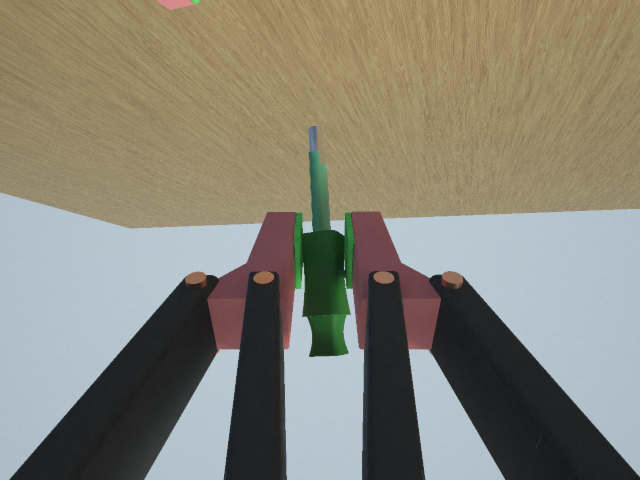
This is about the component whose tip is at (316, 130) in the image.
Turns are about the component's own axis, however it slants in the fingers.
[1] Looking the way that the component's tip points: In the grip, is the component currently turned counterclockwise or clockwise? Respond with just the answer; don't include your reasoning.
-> counterclockwise

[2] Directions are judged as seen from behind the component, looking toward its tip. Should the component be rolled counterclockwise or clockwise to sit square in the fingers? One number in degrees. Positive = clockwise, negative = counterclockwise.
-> 20

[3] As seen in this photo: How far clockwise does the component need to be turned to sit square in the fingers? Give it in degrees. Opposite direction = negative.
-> 20
